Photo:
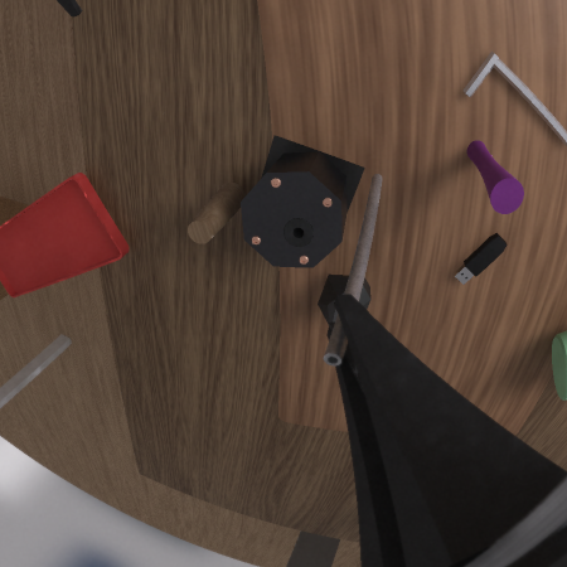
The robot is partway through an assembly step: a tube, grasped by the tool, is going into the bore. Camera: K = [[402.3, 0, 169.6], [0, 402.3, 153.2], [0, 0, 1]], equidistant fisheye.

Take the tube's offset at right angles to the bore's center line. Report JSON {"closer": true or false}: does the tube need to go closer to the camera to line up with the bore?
{"closer": false}
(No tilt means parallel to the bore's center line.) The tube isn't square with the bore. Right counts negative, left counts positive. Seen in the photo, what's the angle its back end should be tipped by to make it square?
-3°
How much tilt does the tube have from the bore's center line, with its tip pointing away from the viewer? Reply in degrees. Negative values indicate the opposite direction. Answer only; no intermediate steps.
-10
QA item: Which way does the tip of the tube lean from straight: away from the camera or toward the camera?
The tip leans 10° toward the camera.
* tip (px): (377, 178)
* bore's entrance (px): (298, 233)
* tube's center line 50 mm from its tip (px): (368, 225)
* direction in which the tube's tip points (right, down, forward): [0.51, -0.38, 0.77]
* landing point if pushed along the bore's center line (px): (377, 178)
